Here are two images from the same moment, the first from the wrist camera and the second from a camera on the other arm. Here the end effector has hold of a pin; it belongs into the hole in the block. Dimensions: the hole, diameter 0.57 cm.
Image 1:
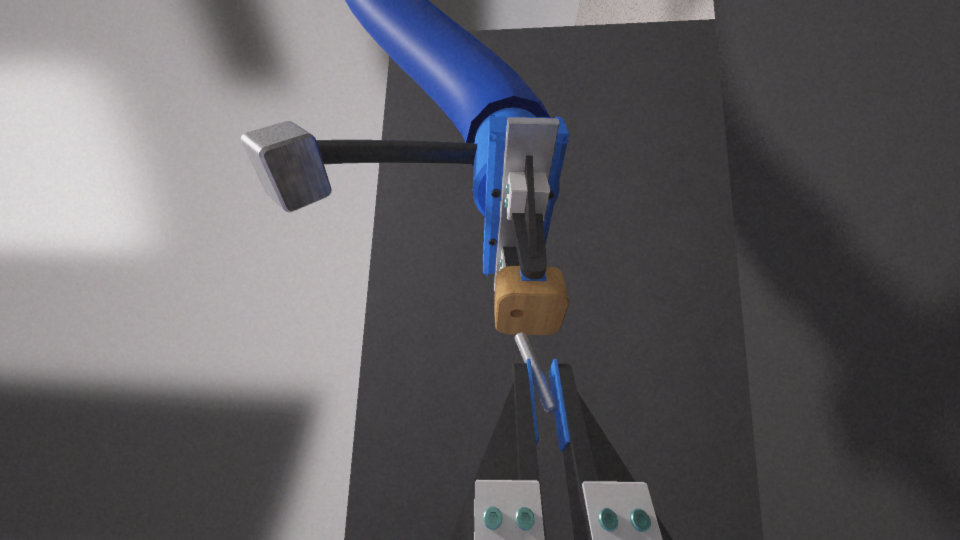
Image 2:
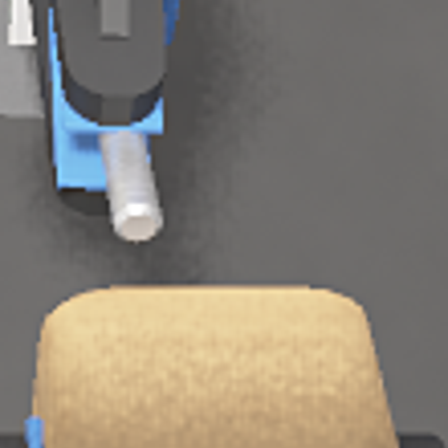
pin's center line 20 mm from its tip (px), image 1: (539, 381)
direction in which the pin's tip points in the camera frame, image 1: [-0.28, -0.69, 0.66]
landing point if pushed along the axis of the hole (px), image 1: (517, 310)
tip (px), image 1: (519, 335)
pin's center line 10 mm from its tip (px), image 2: (127, 168)
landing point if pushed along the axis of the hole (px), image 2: (151, 337)

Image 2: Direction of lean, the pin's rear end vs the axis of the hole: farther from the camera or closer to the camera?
farther

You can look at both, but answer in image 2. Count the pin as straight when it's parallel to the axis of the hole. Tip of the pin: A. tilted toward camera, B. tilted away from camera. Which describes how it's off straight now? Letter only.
A
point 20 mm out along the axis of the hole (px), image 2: (153, 164)

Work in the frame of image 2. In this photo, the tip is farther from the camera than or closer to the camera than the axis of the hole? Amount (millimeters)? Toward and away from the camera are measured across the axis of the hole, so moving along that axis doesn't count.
0 mm
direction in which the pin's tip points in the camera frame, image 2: [0.01, 0.51, -0.86]
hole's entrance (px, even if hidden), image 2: (176, 337)
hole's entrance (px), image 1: (516, 313)
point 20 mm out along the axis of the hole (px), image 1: (520, 355)
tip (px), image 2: (138, 227)

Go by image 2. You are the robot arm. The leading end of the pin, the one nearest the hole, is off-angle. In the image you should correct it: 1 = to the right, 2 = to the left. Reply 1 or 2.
2

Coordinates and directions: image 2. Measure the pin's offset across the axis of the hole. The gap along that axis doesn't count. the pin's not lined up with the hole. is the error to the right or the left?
to the left

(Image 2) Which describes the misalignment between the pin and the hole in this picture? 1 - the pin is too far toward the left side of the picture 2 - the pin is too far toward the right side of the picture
1
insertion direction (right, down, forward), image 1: [0.01, -0.71, 0.70]

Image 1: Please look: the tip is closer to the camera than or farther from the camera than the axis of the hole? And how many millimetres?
2 mm closer

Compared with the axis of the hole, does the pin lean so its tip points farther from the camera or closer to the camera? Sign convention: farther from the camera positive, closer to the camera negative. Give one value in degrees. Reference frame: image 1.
-3.0

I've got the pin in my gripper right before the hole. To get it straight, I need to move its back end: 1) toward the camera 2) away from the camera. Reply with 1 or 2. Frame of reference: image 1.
1
